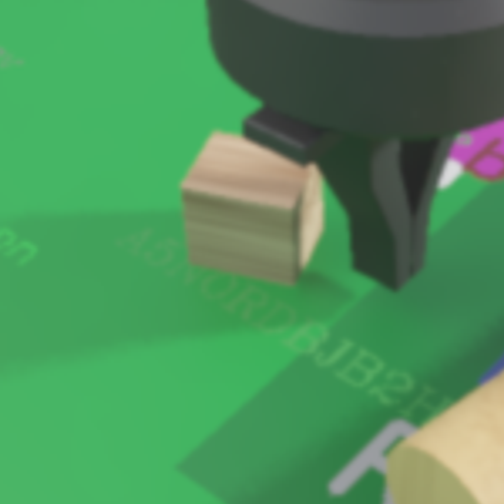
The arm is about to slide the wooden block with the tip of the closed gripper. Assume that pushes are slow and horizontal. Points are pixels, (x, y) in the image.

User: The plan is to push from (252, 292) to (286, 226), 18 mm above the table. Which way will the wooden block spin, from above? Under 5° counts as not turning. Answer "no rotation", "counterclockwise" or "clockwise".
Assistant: counterclockwise
